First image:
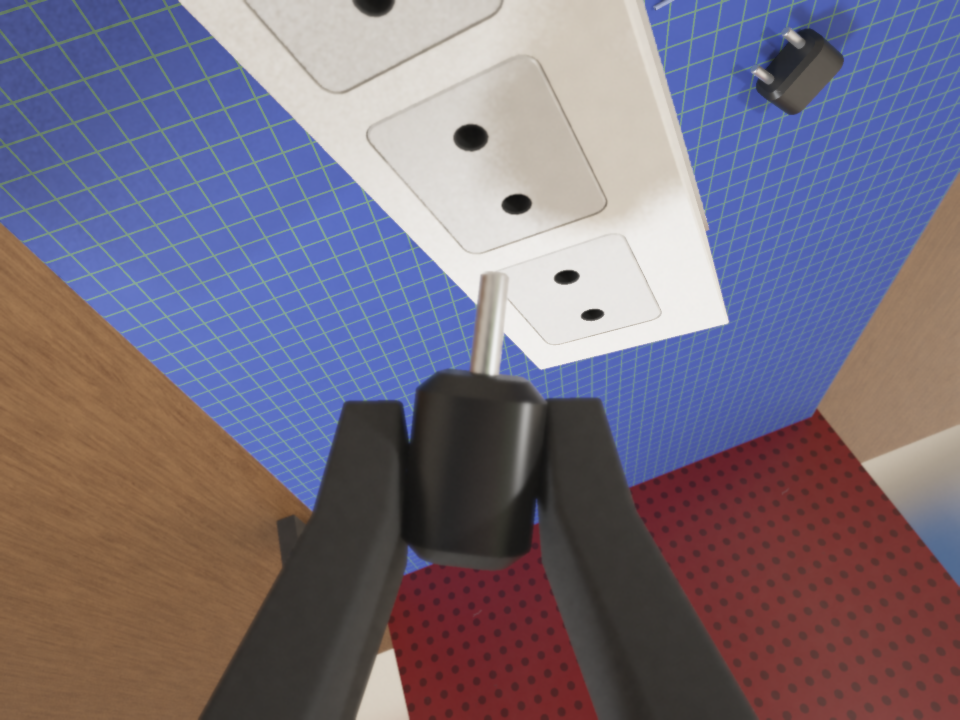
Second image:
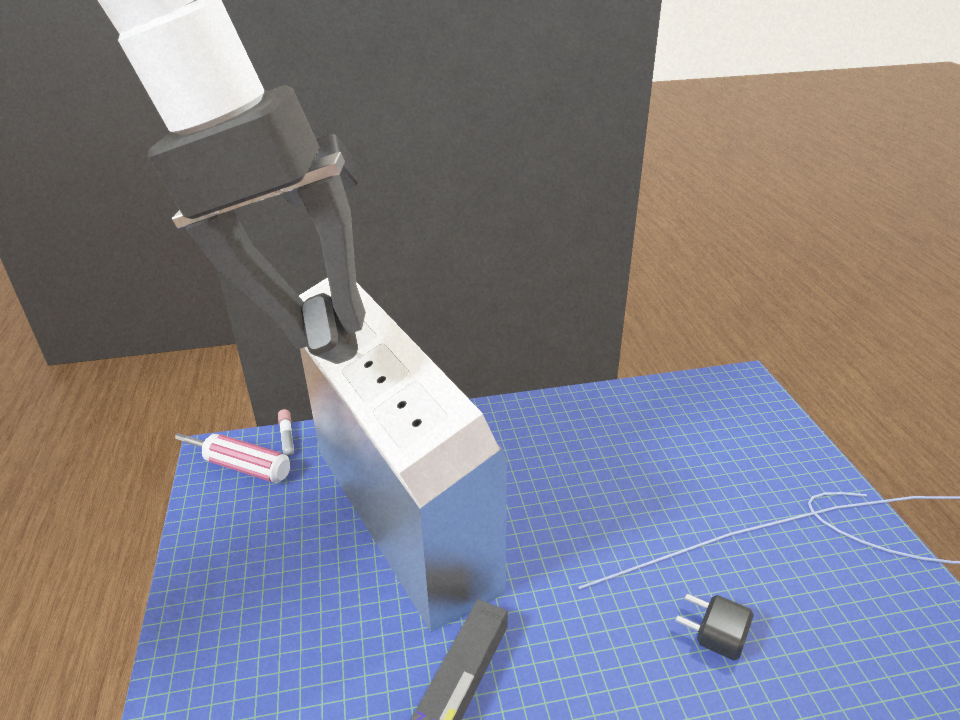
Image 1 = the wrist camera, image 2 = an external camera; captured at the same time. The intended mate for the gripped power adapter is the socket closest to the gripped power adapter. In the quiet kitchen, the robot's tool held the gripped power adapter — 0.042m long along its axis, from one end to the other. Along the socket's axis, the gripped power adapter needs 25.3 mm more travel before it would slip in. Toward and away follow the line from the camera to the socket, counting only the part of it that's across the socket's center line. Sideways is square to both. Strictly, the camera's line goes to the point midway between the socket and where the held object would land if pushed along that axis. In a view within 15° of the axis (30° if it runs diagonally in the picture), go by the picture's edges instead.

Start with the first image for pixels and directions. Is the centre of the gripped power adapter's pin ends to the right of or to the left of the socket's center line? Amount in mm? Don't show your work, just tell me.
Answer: 0.9 mm left
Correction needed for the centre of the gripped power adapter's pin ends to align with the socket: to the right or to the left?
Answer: right
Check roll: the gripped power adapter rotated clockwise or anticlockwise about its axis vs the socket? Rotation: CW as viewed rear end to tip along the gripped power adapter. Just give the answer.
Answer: clockwise
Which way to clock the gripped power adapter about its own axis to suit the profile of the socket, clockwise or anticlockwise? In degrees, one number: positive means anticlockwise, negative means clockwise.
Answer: 28
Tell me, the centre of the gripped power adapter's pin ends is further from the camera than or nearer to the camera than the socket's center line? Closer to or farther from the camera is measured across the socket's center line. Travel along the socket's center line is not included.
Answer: nearer
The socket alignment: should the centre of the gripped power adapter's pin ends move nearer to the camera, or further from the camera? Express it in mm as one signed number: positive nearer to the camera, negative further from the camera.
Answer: -1.6
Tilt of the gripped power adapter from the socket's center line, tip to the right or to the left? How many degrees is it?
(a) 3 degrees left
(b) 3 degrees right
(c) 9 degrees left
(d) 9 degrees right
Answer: d
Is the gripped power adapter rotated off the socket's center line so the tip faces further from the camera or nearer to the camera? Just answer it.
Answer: nearer
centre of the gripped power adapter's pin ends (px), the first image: [494, 281]
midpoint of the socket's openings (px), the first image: [495, 173]
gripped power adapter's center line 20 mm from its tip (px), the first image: [481, 403]
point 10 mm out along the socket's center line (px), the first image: [497, 215]
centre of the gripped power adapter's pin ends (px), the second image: [355, 341]
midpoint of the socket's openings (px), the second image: [374, 371]
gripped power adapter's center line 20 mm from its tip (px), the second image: [338, 333]
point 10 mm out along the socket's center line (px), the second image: [368, 360]
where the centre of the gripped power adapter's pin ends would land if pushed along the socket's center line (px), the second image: [373, 370]
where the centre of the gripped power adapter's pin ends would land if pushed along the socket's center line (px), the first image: [489, 167]
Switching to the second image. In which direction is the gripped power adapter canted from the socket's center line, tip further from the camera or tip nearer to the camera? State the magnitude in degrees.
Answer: 24 degrees further
